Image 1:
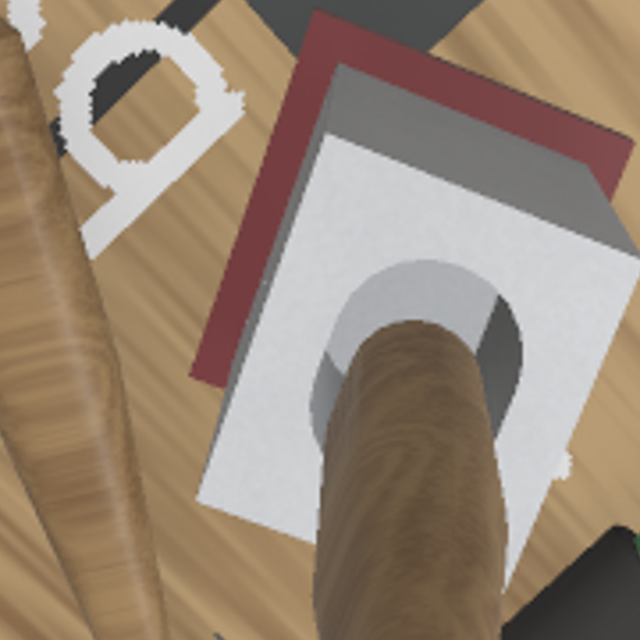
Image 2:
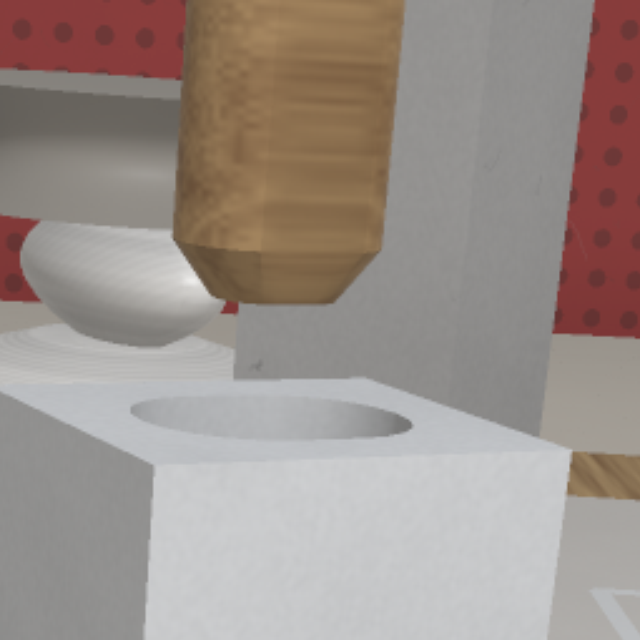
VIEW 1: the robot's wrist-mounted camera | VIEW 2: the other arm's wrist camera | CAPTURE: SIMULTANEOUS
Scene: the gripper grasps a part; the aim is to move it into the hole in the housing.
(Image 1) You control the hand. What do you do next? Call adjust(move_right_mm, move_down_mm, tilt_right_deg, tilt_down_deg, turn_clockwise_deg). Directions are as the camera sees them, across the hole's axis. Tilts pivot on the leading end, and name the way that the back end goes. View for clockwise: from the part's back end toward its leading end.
adjust(1.3, 0.6, 0, 0, 0)
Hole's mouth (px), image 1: [416, 383]
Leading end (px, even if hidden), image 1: [402, 402]
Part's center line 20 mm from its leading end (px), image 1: [405, 473]
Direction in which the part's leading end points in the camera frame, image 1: [-0.06, -0.42, 0.90]
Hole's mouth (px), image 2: [272, 416]
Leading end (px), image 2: [273, 298]
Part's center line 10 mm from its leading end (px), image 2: [284, 157]
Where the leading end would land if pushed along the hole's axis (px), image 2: [264, 412]
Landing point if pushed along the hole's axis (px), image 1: [401, 377]

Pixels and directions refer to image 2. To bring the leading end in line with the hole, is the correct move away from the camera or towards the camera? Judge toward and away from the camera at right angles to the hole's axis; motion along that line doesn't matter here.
Towards

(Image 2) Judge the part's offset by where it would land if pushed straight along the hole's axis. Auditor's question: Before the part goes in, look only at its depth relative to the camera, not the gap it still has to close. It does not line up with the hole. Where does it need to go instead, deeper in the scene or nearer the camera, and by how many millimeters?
Nearer the camera, 1.3 mm
